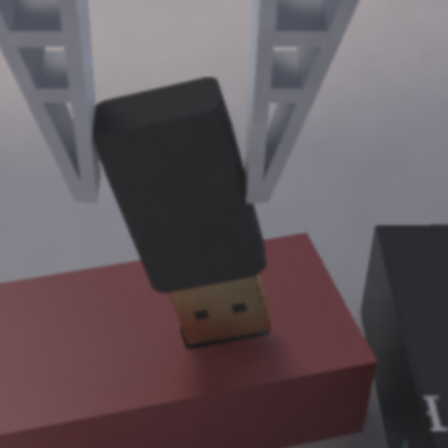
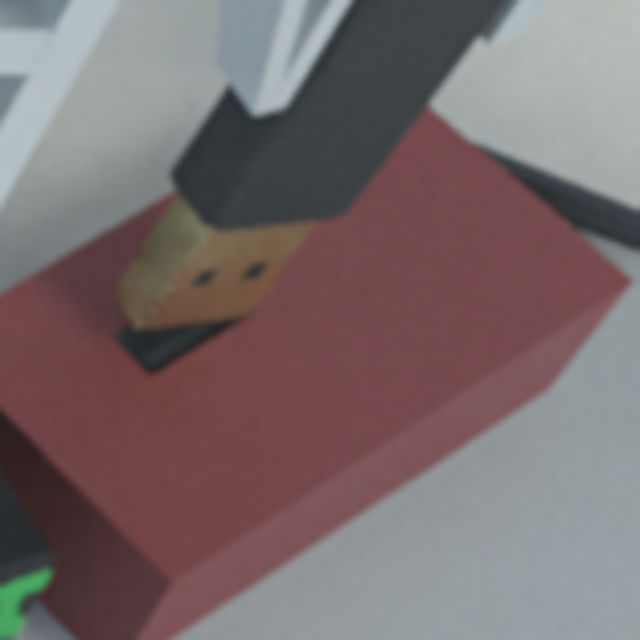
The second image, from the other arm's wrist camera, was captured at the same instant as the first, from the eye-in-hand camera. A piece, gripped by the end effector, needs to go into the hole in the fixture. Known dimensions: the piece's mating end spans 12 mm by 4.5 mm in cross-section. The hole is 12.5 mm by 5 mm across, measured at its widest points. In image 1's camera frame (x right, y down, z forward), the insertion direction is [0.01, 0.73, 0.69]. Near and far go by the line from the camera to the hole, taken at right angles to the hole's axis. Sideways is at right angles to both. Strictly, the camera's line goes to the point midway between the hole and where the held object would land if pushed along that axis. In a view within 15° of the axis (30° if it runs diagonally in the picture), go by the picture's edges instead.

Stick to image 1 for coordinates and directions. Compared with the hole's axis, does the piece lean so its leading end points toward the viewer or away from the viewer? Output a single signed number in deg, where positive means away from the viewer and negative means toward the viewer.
+4
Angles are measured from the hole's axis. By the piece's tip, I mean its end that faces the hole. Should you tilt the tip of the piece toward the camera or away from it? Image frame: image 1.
toward
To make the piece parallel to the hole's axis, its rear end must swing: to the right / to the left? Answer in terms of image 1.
right
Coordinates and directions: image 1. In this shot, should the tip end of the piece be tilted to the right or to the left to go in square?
It should be tilted to the left.
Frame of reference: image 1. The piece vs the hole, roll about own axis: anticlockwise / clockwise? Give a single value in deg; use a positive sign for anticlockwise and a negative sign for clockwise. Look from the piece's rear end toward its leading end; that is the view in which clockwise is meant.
-14
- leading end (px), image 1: [229, 326]
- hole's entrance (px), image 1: [224, 330]
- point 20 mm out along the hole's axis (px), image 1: [227, 220]
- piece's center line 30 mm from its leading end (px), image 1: [173, 161]
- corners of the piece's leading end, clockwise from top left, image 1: [187, 322], [269, 307], [271, 330], [188, 345]
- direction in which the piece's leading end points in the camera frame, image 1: [0.25, 0.67, 0.70]
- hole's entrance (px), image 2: [184, 323]
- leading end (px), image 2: [179, 305]
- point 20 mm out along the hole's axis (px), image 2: [271, 160]
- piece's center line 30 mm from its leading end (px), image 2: [386, 13]
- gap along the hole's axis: 1.7 mm
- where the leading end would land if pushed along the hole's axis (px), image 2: [172, 317]
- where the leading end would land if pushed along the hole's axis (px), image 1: [228, 334]
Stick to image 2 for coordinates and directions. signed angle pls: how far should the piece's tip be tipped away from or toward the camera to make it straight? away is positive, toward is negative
+13°
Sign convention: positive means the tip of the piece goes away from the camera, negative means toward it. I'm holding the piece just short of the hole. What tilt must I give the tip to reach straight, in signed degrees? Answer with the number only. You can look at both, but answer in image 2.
13
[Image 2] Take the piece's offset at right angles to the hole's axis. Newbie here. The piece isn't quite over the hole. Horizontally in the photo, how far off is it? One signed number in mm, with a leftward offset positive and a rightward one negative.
+1.0 mm
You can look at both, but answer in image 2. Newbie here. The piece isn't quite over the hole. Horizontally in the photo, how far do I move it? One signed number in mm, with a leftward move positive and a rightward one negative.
-1.0 mm
